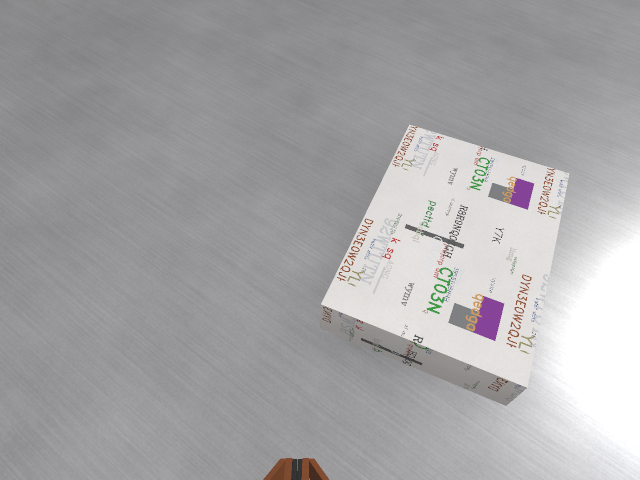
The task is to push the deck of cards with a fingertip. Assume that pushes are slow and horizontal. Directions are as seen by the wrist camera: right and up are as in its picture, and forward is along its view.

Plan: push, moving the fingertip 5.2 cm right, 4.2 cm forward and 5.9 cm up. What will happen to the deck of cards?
It slides along with almost no turn.
